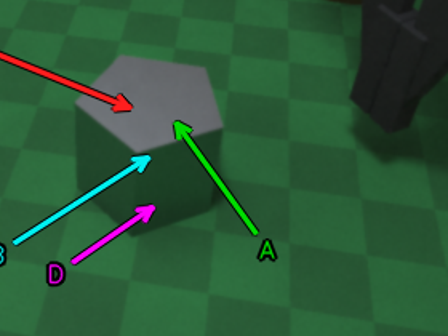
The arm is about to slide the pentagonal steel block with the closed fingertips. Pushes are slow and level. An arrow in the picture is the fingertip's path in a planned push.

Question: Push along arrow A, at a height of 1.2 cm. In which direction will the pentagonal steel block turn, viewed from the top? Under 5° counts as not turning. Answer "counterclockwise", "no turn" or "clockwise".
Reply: counterclockwise
